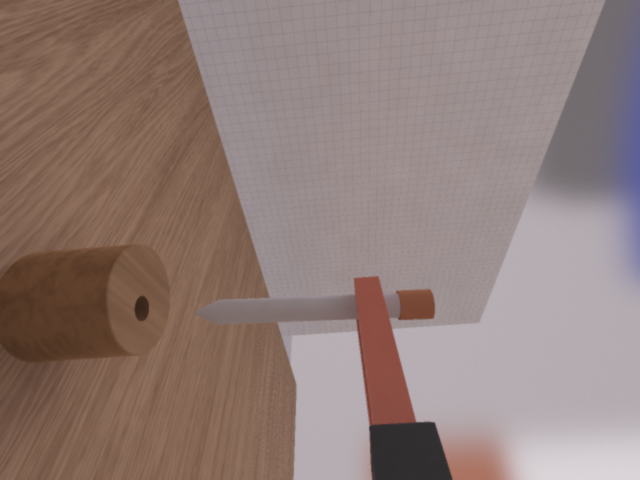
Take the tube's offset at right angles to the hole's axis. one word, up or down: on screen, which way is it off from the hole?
down
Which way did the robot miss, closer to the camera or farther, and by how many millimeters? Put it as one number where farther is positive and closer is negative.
-5.5 mm
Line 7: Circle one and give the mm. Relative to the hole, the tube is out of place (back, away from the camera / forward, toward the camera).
Forward, toward the camera, 5.5 mm
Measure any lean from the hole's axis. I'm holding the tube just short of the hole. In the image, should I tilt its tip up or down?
Down
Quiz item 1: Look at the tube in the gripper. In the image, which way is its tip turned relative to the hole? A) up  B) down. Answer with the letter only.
A
